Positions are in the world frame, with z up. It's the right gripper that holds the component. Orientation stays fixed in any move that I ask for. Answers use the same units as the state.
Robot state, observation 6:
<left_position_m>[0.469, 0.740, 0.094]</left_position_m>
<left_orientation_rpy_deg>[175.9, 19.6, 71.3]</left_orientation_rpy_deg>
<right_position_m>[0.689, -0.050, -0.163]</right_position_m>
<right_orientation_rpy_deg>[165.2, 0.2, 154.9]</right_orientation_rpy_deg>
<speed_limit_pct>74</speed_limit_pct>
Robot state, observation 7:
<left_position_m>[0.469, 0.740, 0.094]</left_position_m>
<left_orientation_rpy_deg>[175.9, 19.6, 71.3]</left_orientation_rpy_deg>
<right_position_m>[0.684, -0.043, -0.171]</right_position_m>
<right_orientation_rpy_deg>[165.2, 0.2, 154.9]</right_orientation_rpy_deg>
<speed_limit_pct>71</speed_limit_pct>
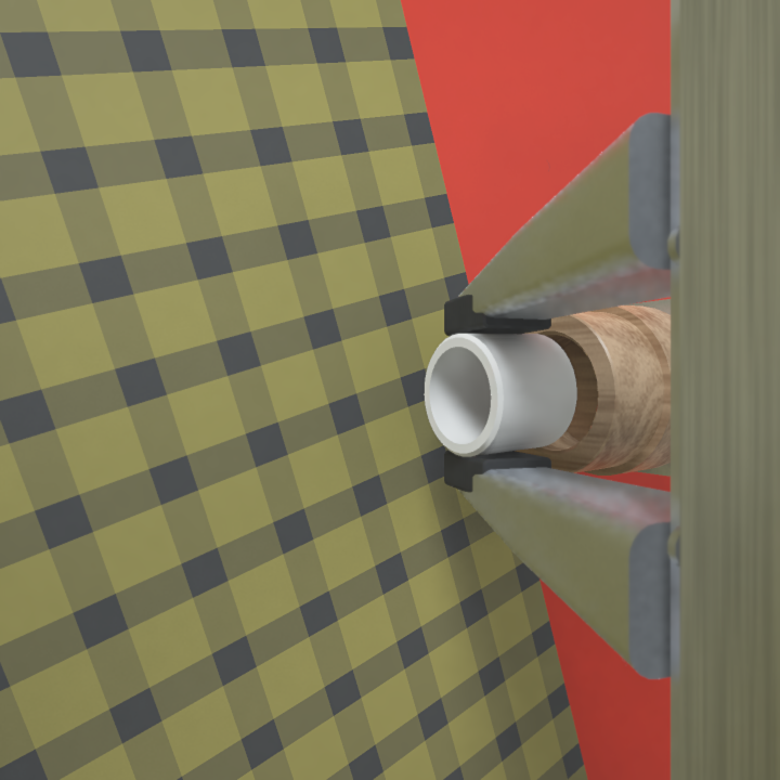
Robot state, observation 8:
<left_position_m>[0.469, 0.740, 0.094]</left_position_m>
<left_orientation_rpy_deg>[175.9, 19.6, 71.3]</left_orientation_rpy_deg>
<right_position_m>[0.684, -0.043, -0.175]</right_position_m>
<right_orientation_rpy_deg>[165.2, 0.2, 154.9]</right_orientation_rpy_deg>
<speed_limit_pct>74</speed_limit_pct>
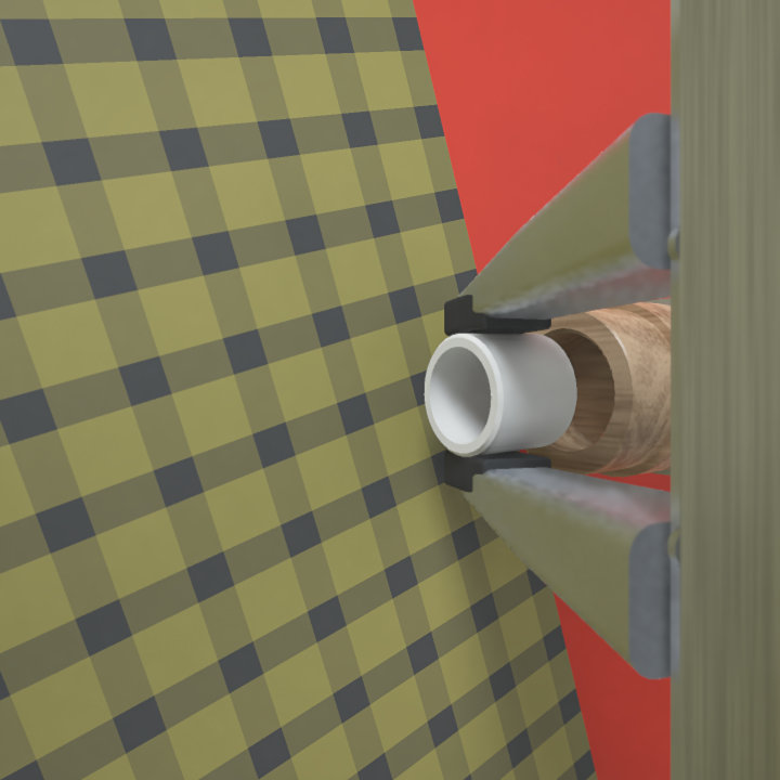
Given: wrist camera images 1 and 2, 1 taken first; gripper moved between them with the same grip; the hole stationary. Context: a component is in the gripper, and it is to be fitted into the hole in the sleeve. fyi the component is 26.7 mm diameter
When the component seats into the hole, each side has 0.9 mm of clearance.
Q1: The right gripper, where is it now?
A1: [0.684, -0.043, -0.175]
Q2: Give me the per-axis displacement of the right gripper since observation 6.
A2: [-0.005, 0.007, -0.012]
